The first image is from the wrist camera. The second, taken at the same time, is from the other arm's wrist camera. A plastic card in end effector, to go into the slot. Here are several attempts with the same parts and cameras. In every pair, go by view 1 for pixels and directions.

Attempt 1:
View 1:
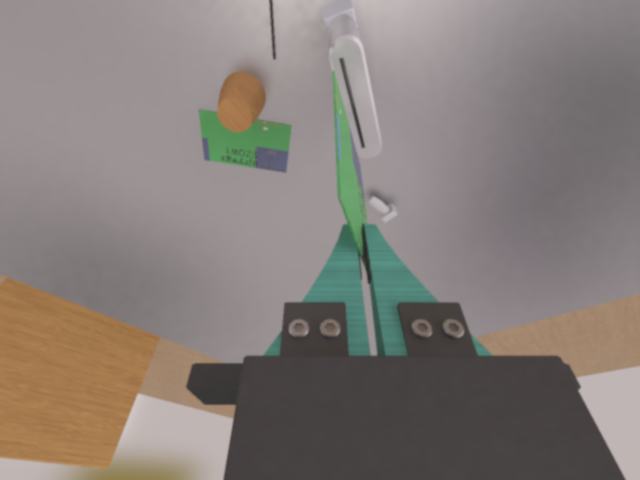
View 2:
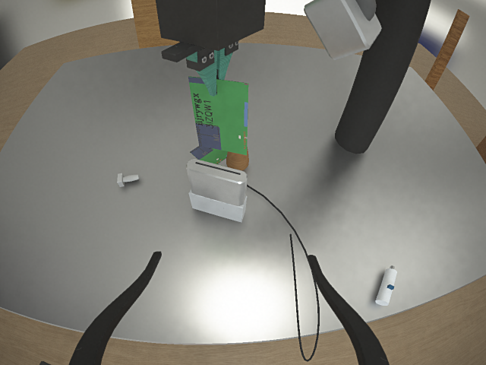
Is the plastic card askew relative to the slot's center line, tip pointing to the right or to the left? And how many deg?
1 degree right

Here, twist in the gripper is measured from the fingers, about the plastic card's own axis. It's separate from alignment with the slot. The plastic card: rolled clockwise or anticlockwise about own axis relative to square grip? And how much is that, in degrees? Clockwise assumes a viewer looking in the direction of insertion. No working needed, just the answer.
18 degrees anticlockwise

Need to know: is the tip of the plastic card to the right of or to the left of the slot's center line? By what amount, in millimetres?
4.3 mm left

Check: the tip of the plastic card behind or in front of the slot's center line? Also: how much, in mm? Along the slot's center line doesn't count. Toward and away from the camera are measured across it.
5.0 mm in front

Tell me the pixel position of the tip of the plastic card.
(348, 123)

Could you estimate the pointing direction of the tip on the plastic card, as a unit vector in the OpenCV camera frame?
[0.01, -0.76, 0.65]

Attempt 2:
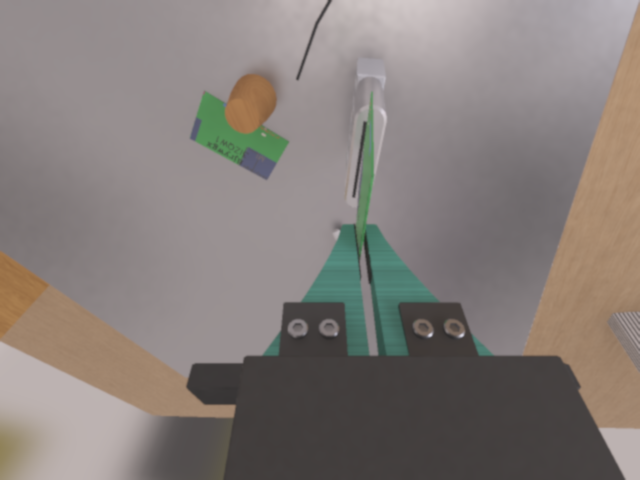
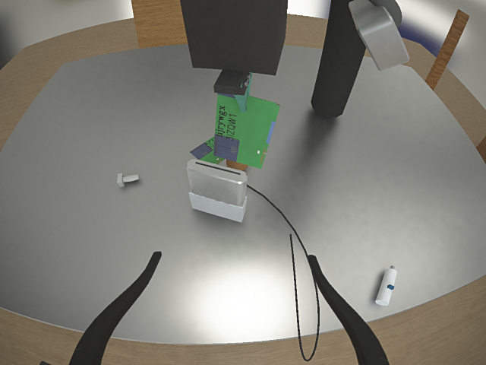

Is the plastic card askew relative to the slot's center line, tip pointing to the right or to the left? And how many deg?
1 degree right

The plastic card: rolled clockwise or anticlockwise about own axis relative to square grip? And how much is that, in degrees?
2 degrees clockwise

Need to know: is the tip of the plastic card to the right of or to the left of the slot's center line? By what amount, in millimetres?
3.4 mm right

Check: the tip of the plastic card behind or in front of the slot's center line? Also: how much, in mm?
23.2 mm in front

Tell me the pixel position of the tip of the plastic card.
(364, 144)

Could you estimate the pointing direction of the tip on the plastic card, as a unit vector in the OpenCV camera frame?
[0.13, -0.64, 0.76]

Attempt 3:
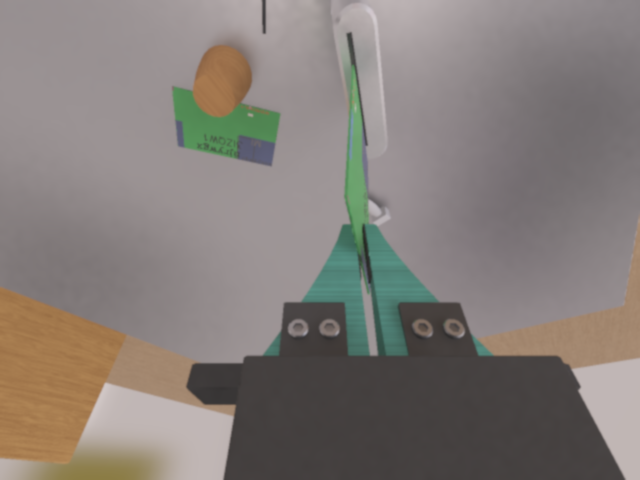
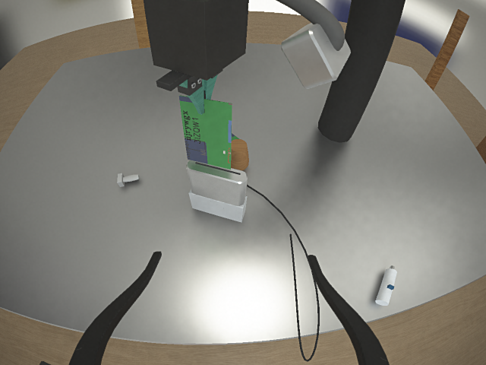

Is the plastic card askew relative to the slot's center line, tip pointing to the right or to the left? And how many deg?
6 degrees right

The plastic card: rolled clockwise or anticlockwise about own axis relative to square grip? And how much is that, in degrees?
14 degrees anticlockwise

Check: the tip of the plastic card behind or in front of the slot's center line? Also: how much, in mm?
10.8 mm behind

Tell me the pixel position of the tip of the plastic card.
(361, 120)

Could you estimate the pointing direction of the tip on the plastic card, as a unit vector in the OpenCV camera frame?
[0.09, -0.78, 0.62]

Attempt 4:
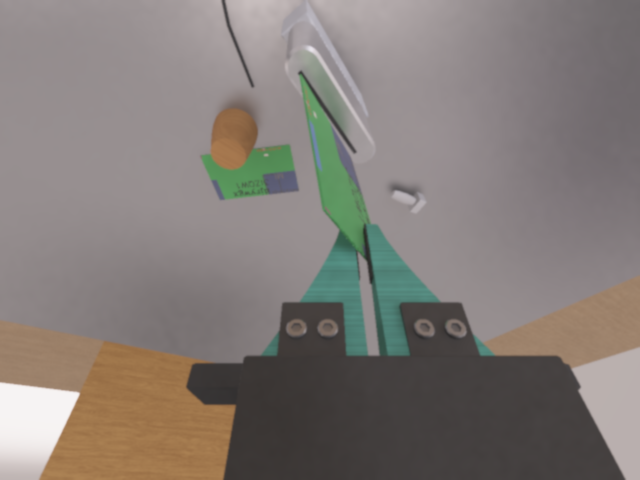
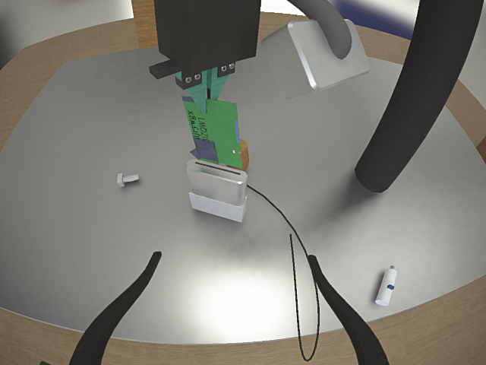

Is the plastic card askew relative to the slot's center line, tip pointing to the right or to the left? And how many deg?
3 degrees left

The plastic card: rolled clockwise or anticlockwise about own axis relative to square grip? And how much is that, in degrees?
30 degrees anticlockwise

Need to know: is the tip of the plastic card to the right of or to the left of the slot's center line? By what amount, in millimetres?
1.4 mm left

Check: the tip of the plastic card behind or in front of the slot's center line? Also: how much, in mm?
3.2 mm in front

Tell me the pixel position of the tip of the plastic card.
(328, 121)

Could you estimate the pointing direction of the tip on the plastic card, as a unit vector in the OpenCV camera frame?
[-0.12, -0.77, 0.62]
